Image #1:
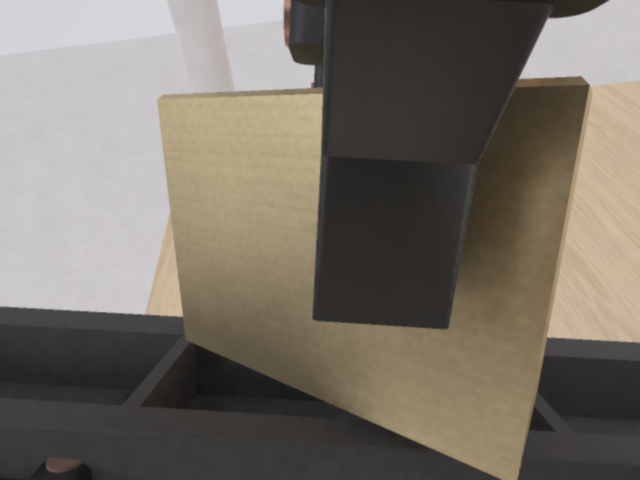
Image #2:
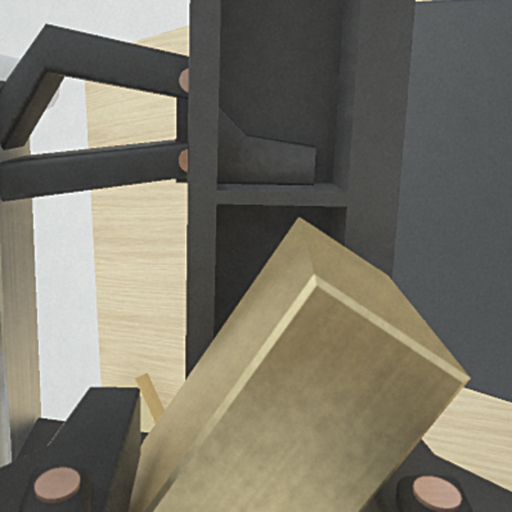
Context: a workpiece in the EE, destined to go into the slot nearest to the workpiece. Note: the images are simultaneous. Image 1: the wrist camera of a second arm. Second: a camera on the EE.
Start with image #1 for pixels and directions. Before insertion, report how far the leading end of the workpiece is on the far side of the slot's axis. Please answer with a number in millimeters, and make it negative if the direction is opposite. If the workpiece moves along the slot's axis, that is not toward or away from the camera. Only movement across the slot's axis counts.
-3
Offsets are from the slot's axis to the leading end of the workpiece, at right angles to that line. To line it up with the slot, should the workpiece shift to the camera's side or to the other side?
the other side
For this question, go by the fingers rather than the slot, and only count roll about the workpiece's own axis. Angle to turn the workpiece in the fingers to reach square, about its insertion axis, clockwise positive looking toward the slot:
-32°
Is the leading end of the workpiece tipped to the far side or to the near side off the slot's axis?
far side
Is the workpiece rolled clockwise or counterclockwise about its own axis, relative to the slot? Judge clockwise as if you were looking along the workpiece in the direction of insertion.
clockwise
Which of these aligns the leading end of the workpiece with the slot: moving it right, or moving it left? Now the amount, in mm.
0 mm
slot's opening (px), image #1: (343, 374)
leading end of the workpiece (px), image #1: (343, 365)
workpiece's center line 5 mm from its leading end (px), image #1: (343, 338)
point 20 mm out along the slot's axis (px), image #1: (350, 261)
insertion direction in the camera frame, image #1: [-0.05, 0.98, 0.19]
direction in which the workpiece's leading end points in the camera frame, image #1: [0.01, 0.95, 0.30]
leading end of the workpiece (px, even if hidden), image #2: (259, 360)
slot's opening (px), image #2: (275, 353)
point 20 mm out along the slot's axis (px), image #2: (289, 412)
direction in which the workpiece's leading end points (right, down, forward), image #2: [0.13, -0.12, 0.98]
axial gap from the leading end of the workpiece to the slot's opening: 4 mm
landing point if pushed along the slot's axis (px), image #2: (258, 352)
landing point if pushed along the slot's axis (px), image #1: (342, 385)
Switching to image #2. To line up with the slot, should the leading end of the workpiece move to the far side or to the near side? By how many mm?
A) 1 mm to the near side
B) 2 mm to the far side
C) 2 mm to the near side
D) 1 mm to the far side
D
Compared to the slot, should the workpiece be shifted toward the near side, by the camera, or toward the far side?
Toward the far side, 1 mm.
